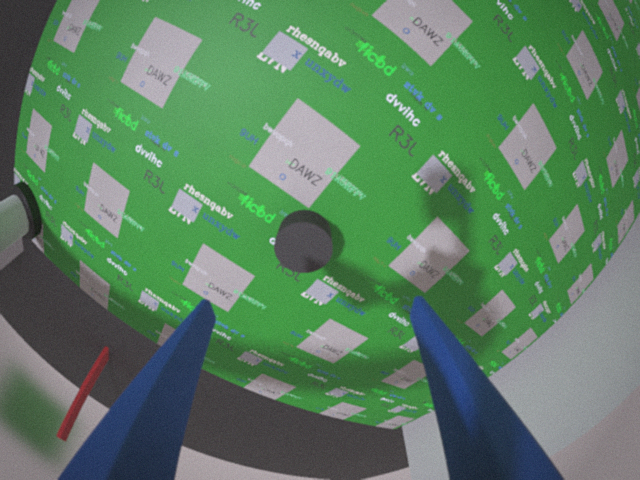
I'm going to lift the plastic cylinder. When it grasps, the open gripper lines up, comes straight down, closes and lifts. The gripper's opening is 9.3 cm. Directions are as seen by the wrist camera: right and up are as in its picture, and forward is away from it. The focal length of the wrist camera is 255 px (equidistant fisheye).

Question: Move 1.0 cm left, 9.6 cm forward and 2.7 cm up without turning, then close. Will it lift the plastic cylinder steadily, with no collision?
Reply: Yes

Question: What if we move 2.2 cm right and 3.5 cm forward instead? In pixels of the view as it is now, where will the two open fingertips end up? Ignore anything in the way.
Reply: [271, 295] and [425, 290]

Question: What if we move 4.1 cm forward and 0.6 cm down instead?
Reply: [239, 302] and [388, 299]

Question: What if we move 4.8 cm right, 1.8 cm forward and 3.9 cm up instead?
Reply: [314, 226] and [477, 224]

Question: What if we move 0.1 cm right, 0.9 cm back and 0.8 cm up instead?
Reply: [206, 297] and [423, 293]

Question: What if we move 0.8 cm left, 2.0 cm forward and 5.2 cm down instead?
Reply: [222, 379] and [379, 381]

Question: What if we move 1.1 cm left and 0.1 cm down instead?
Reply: [192, 308] and [389, 308]

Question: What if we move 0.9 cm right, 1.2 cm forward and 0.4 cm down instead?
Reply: [238, 311] and [420, 306]

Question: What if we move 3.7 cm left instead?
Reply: [152, 302] and [332, 309]
